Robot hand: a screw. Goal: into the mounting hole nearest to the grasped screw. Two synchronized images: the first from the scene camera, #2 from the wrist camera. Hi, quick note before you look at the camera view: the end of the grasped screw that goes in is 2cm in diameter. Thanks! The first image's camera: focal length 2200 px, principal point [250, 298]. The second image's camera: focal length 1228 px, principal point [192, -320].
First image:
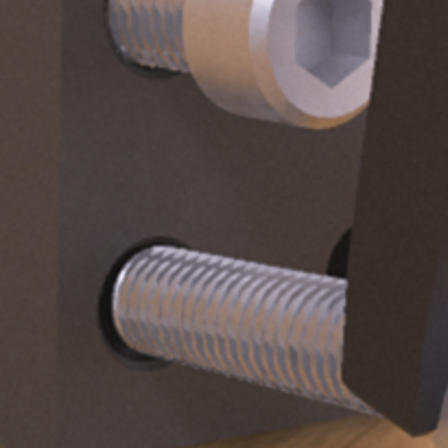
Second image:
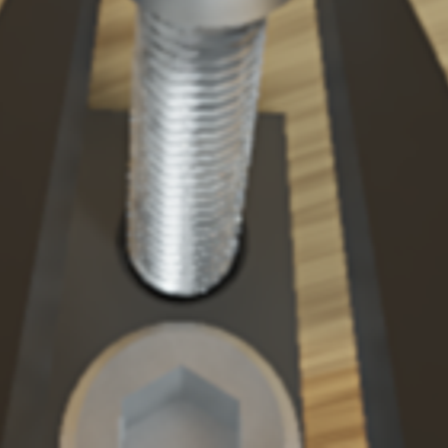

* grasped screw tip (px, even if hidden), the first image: [155, 300]
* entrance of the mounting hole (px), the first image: [153, 304]
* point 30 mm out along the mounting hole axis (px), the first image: [260, 336]
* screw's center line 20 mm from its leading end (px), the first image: [223, 315]
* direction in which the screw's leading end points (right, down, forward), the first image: [-0.61, -0.13, 0.79]
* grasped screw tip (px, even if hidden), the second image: [182, 241]
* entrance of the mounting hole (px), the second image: [182, 239]
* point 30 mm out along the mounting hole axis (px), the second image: [184, 144]
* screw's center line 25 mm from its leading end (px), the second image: [188, 170]
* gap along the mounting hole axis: 0.7 mm
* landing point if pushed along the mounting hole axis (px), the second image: [182, 243]
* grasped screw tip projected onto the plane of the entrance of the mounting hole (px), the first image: [153, 299]
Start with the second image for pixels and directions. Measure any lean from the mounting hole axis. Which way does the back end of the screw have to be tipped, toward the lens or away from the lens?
Away from the lens
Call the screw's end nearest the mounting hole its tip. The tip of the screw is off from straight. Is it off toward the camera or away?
away
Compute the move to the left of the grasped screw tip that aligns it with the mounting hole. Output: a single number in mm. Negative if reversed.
0.1
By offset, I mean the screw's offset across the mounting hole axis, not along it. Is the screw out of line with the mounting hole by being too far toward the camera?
Yes
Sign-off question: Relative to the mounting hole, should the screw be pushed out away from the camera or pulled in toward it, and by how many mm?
Out away from the camera, 0.9 mm
